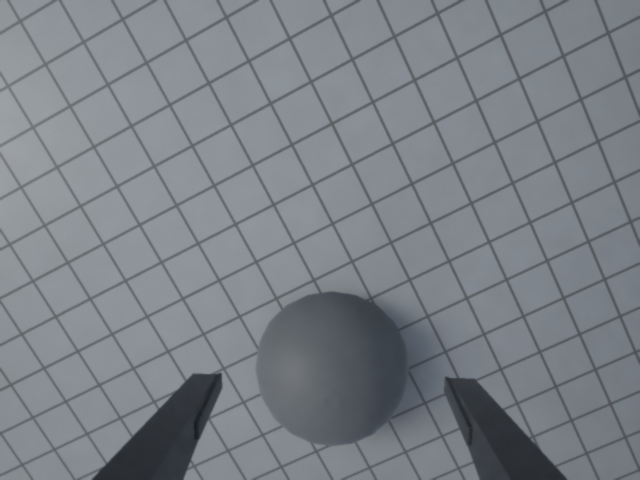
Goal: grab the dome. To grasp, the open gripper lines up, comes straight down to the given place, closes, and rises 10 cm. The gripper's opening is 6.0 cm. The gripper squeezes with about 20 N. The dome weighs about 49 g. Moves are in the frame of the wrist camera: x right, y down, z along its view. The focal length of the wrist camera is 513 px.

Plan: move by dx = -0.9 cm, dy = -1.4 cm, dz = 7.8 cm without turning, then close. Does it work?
No

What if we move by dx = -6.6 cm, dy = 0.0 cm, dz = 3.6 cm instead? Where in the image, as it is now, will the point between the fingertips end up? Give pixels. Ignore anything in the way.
(136, 353)

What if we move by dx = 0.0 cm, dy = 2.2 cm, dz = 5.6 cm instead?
(329, 399)
